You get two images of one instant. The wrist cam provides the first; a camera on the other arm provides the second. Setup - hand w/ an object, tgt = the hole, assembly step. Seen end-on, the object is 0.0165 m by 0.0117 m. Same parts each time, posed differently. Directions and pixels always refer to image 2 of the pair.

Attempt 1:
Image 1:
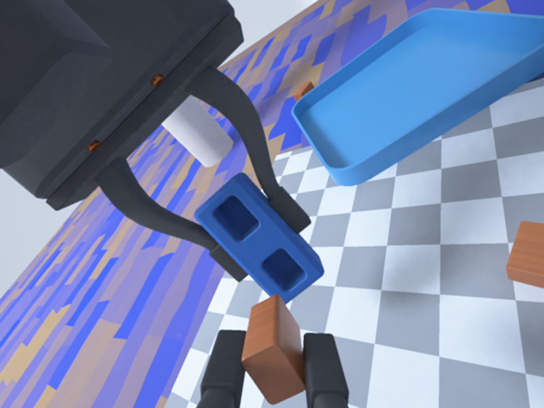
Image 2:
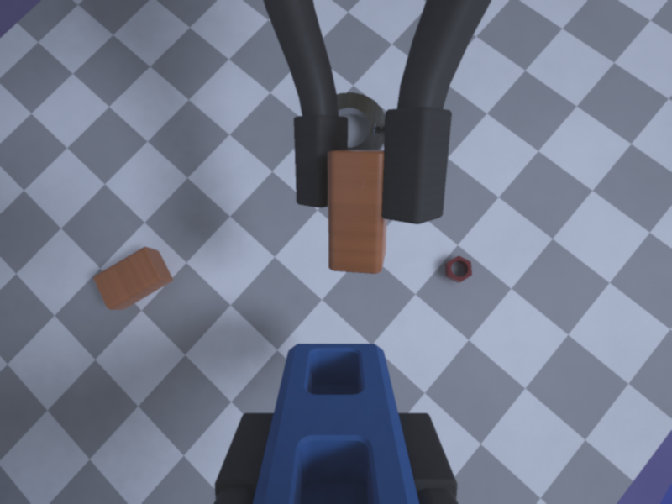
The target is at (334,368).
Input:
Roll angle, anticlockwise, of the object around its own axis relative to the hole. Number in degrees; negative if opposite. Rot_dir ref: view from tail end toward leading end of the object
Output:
-11.1
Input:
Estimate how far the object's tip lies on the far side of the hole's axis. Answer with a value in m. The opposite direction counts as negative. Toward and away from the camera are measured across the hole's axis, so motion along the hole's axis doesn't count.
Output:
0.0018
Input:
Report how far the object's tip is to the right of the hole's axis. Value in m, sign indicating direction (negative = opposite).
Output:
0.0056
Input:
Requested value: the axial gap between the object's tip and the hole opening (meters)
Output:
0.0283

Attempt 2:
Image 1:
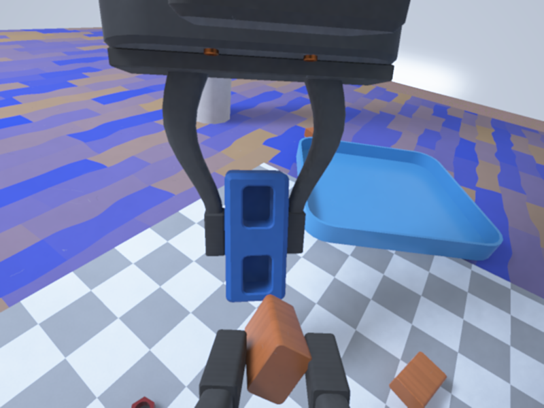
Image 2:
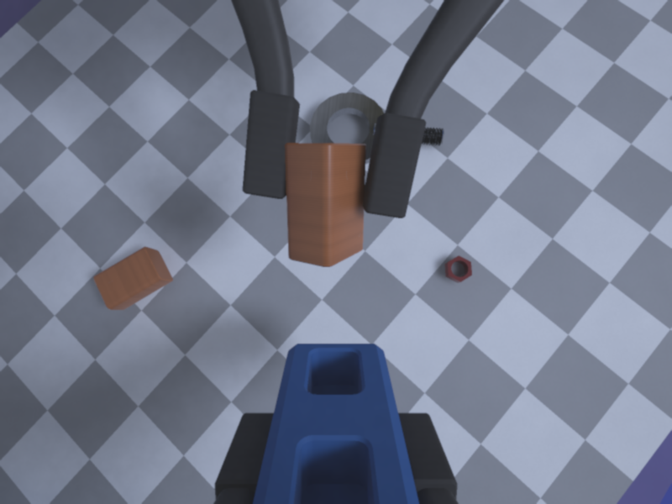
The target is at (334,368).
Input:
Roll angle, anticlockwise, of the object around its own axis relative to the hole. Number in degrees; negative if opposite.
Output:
-31.6
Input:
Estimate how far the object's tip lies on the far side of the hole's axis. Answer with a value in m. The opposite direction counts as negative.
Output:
0.0020
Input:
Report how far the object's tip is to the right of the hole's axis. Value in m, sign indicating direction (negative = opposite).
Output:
-0.0017
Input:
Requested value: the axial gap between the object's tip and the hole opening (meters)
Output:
0.0298

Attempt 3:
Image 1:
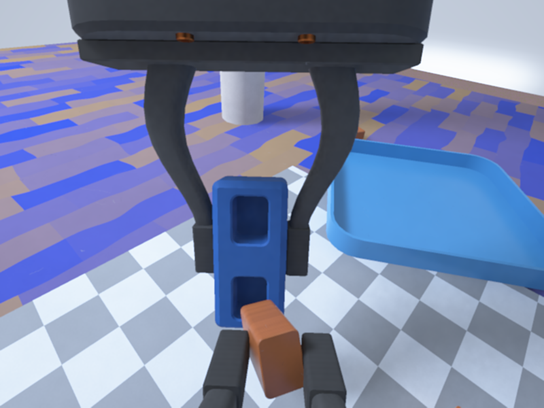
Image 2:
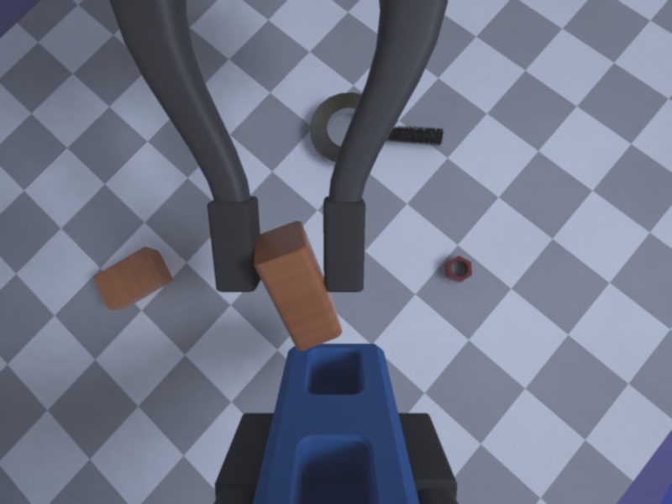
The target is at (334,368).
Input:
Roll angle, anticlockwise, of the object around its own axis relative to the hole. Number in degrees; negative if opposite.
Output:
8.5
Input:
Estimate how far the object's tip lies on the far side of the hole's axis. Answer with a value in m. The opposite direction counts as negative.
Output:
0.0036
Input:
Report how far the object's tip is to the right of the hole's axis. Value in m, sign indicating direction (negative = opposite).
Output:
-0.0046
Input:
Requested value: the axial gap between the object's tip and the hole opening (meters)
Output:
0.0110

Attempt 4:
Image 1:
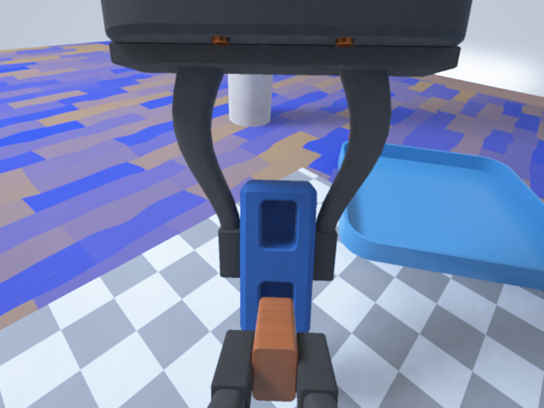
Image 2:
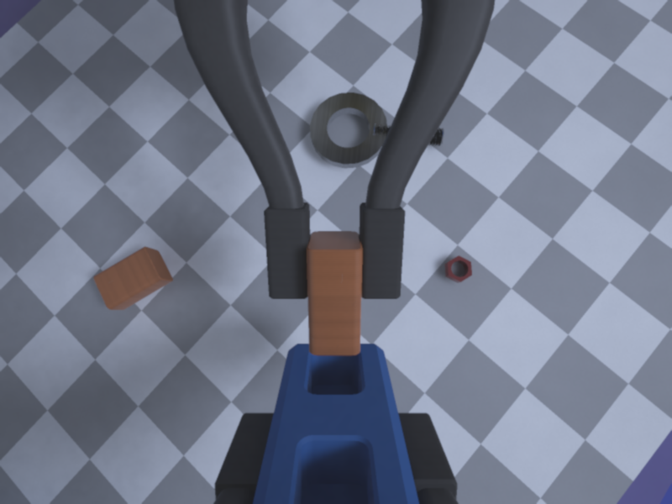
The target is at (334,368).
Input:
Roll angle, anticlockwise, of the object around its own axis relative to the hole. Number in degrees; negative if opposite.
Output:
0.0
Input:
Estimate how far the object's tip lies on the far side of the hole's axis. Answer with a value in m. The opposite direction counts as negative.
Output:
0.0000
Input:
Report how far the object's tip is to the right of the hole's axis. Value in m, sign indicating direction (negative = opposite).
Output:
0.0000
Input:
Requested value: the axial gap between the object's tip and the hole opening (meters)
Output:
0.0091

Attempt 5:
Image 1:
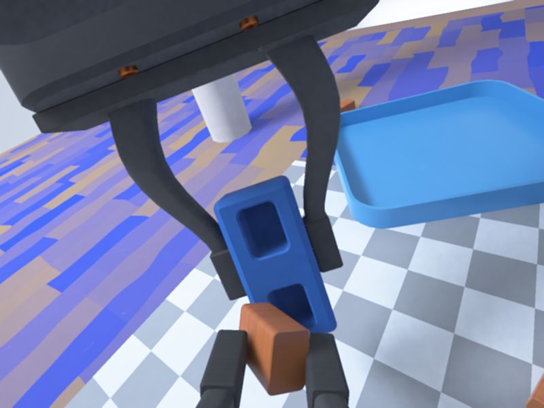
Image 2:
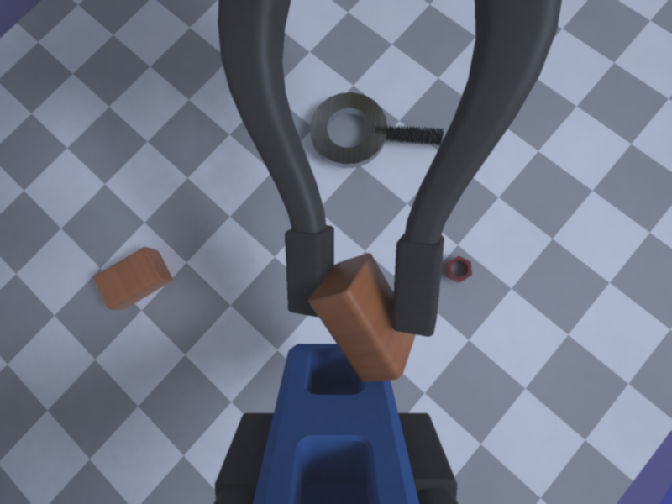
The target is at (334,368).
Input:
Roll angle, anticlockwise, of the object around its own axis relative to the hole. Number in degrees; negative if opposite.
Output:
-28.2
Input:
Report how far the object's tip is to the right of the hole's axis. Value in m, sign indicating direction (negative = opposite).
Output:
0.0137
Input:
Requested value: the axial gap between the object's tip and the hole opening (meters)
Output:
0.0043
